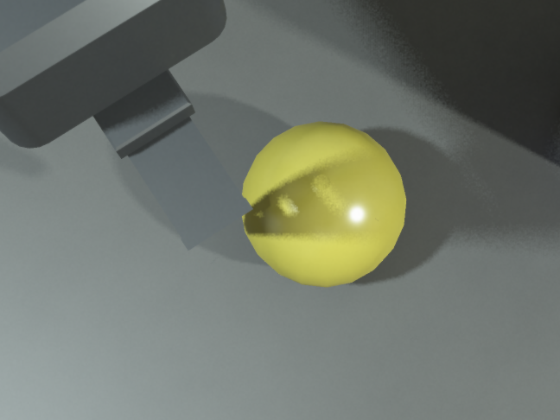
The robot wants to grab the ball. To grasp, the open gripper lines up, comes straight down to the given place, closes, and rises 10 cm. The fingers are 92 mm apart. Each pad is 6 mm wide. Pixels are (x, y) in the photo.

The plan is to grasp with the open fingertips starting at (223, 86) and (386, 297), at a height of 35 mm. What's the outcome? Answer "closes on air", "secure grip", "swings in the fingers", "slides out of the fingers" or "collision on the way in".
secure grip
